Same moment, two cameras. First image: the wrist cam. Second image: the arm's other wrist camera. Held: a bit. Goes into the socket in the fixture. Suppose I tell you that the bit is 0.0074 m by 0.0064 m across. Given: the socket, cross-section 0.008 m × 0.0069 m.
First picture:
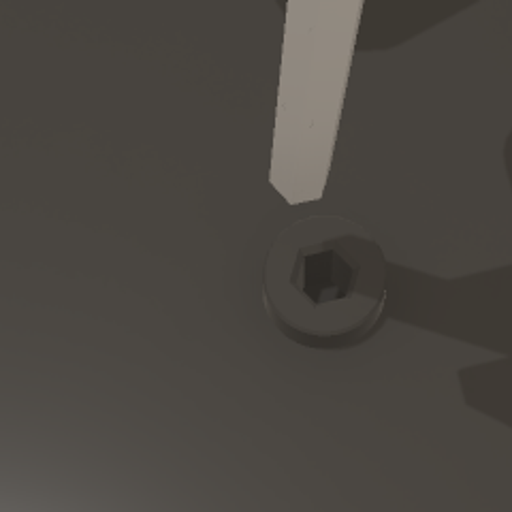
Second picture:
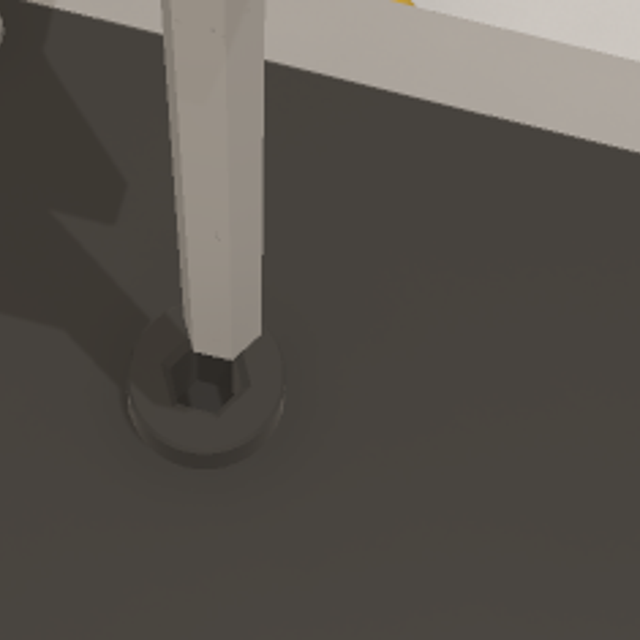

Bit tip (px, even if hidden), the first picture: [299, 176]
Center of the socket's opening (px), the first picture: [324, 273]
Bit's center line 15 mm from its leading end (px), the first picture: [310, 100]
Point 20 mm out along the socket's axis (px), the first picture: [329, 182]
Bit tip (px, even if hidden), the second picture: [222, 328]
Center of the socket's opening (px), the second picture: [205, 374]
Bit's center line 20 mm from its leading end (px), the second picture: [217, 167]
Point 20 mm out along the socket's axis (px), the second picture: [204, 264]
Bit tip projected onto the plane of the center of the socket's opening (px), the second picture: [221, 412]
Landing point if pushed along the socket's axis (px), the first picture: [298, 253]

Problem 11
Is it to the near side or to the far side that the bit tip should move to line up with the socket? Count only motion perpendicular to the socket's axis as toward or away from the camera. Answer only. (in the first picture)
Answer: Near side

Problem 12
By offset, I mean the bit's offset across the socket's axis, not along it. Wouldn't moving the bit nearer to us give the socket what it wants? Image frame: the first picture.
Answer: Yes

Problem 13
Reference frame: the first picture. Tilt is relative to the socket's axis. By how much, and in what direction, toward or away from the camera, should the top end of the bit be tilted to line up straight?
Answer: 5° away from the camera

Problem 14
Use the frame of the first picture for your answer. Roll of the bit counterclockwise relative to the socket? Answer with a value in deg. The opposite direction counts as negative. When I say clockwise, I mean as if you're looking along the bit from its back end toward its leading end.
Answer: 0

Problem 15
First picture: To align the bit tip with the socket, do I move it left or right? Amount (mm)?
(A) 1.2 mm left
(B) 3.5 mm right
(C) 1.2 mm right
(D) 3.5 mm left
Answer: B

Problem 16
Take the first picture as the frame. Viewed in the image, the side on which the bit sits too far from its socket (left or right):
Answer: Left

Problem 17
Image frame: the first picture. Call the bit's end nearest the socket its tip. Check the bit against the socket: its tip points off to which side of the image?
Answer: Left

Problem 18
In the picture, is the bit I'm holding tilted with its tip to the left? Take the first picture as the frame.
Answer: Yes

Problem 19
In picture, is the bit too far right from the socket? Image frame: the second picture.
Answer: Yes

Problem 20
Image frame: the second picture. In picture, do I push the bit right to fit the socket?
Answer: No
